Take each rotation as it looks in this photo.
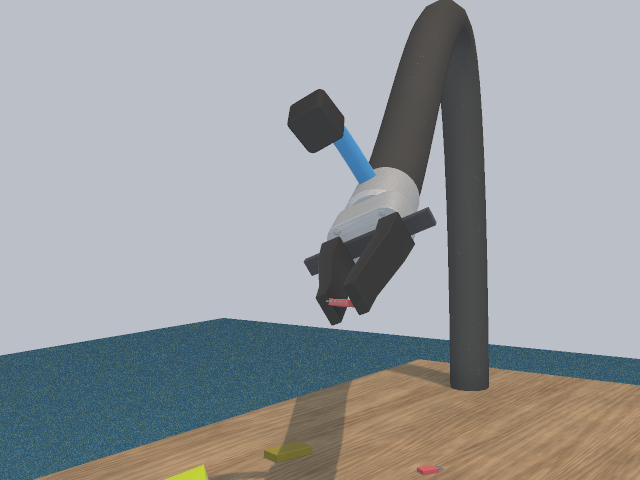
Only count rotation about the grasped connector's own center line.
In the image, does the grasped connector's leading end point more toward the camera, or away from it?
Toward
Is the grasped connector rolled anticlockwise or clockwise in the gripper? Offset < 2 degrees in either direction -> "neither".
Clockwise
